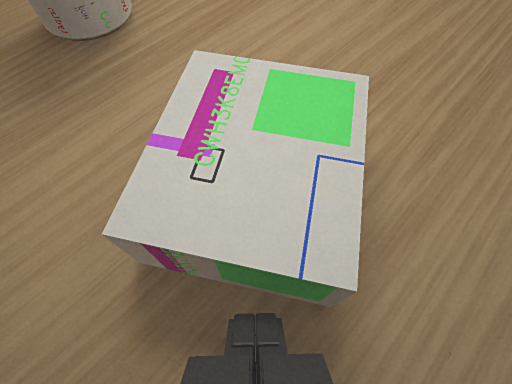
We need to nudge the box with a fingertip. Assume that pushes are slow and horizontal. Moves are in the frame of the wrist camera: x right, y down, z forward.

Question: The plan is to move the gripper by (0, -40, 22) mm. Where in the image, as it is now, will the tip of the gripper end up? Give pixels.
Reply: (255, 236)

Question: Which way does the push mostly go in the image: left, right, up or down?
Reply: up

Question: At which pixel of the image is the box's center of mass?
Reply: (256, 166)

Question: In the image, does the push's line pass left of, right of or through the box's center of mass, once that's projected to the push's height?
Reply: Through it

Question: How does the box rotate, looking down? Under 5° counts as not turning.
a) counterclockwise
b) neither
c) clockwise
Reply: b

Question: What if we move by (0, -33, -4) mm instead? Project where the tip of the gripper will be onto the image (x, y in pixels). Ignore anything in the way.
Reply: (255, 260)

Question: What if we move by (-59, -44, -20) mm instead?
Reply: (94, 241)

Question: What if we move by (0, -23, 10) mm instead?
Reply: (255, 276)
